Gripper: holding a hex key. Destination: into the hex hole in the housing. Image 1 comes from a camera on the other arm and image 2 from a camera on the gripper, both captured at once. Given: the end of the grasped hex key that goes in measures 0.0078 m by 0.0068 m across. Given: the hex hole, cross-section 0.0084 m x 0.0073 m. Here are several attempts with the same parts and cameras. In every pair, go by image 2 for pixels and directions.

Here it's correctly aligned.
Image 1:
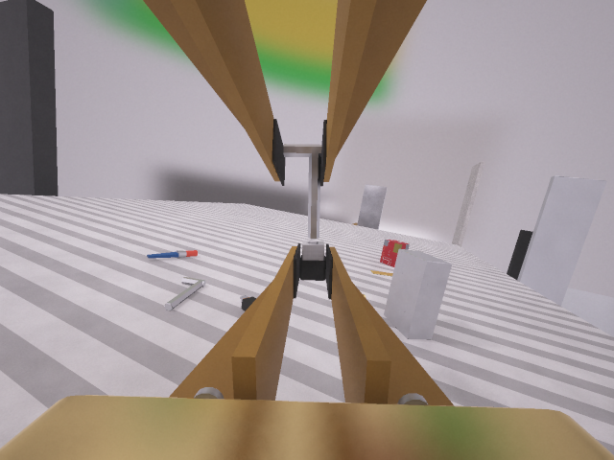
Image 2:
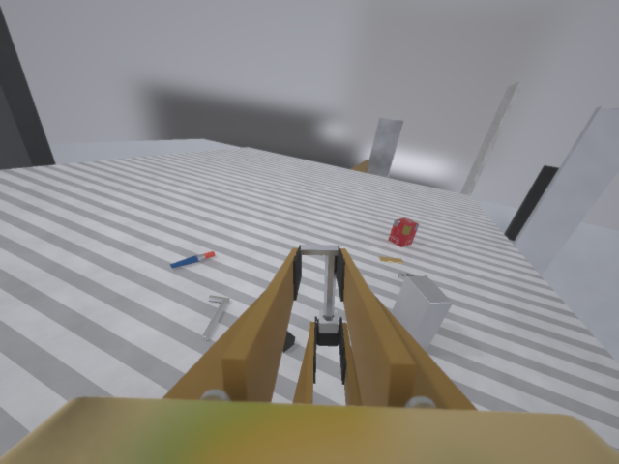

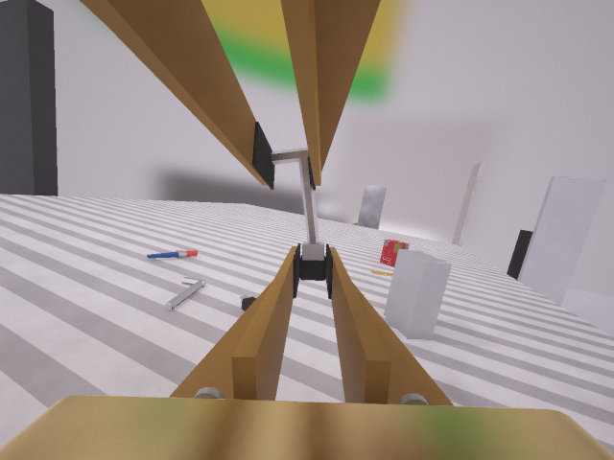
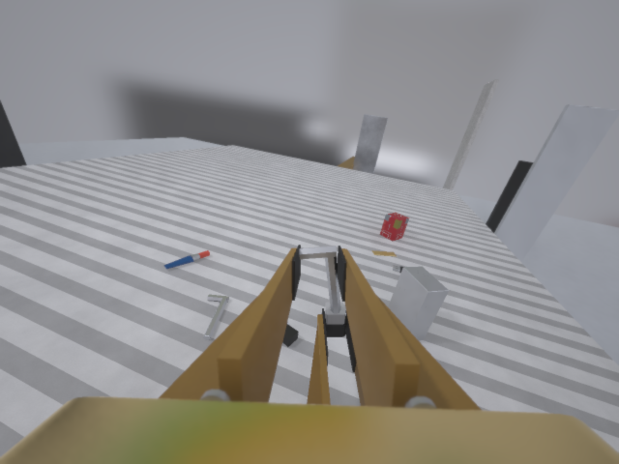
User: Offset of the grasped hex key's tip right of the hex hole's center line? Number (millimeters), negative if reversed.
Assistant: 0.6
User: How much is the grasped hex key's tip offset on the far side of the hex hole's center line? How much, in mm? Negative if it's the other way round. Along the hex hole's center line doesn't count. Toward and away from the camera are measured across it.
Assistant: -2.7
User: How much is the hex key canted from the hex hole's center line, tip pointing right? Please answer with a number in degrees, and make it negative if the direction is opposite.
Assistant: 6
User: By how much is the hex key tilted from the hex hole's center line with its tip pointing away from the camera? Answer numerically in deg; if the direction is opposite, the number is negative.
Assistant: 5
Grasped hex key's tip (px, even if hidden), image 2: x=335, y=310
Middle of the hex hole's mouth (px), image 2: x=335, y=308
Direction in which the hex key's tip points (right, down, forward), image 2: [0.12, 0.84, 0.54]

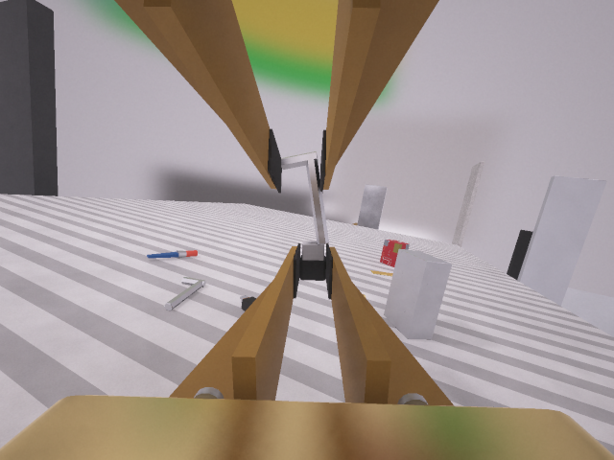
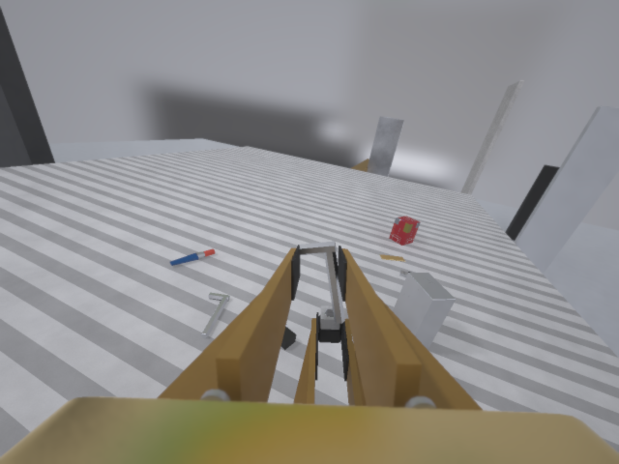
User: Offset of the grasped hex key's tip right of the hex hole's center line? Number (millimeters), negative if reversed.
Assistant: 7.2
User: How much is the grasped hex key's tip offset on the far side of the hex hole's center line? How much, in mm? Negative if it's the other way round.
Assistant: -8.0
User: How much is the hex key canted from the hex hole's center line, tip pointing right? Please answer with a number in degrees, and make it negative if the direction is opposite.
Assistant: 10
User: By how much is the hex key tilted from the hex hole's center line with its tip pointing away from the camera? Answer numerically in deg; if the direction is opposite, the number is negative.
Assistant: -11
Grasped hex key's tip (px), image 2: x=339, y=320
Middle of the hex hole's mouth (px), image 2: x=330, y=312
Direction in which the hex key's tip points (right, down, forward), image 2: [0.15, 0.95, 0.27]
